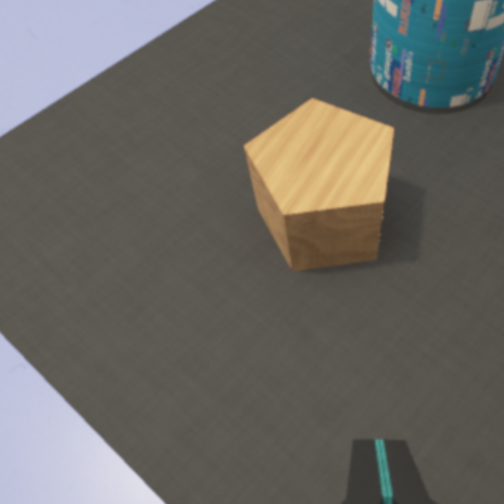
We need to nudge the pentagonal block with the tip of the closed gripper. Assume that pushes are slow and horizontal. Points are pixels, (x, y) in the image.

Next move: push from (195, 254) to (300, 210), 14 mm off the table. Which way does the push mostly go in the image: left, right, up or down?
right

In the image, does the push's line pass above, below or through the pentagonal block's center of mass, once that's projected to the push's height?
Through it

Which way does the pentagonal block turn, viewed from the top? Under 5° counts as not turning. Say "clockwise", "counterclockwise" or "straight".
straight
